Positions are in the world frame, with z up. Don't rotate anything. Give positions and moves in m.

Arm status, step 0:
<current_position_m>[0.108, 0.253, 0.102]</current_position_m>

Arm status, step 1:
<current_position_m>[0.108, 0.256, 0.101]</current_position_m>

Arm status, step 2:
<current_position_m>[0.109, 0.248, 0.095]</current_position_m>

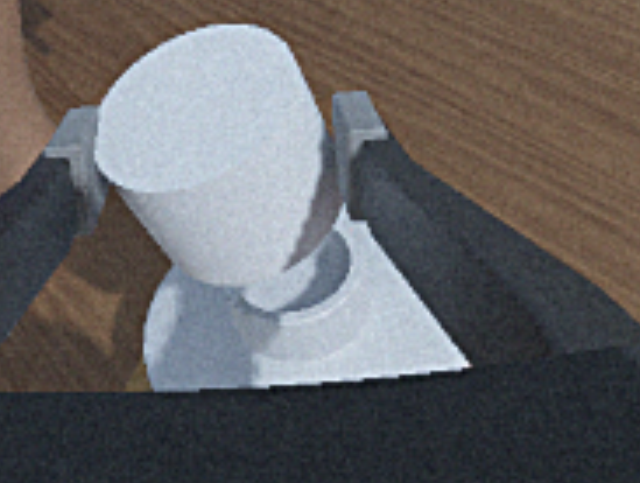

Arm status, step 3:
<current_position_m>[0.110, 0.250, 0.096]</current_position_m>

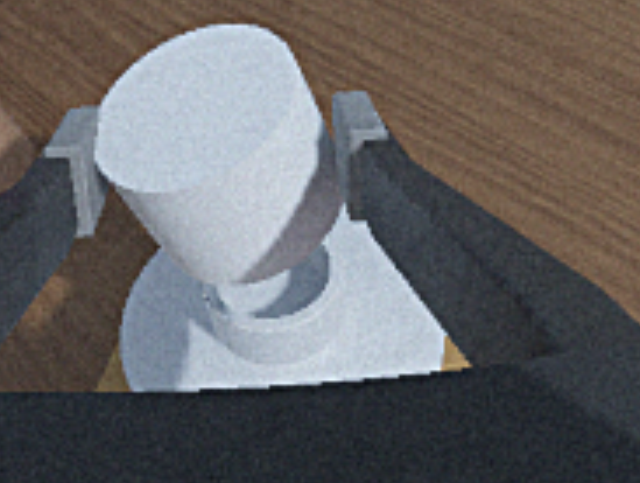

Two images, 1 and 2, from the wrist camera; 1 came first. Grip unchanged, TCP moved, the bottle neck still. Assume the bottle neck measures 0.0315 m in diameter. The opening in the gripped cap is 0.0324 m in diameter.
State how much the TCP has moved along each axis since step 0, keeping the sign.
[0.002, -0.003, -0.006]
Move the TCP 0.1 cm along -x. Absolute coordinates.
[0.109, 0.250, 0.096]
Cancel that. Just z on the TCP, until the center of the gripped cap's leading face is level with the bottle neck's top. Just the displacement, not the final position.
[0.000, 0.000, -0.032]
